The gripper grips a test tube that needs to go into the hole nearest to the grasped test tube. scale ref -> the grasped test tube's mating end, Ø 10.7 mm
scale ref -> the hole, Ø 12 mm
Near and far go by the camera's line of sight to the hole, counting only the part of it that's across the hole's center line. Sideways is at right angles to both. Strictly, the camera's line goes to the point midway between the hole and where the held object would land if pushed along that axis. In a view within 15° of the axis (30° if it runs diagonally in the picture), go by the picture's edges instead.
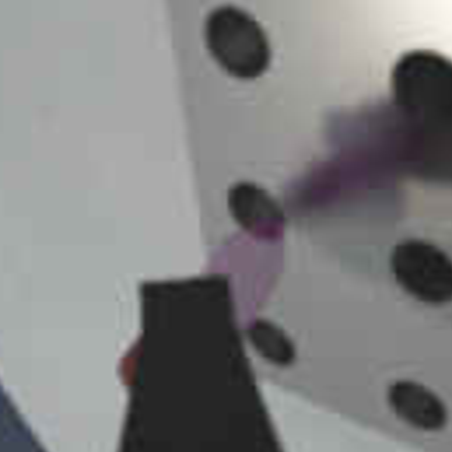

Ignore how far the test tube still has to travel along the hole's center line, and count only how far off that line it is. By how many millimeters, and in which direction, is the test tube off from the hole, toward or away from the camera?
4 mm toward the camera
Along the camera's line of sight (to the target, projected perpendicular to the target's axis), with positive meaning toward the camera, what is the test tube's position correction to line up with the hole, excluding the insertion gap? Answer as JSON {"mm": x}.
{"mm": -4}
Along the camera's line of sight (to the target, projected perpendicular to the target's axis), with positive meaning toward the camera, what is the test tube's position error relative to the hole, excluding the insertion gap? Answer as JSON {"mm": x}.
{"mm": 4}
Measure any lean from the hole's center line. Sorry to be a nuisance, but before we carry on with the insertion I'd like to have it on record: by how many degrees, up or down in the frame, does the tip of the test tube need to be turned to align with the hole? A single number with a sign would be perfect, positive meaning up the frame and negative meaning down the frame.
-7.8°
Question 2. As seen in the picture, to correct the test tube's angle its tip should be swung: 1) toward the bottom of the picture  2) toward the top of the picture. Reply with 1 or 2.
1
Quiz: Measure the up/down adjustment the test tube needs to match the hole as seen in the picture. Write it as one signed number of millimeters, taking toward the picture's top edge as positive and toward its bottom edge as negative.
+4 mm
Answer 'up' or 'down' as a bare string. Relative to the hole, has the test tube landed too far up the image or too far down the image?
down
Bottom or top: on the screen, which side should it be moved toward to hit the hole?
top
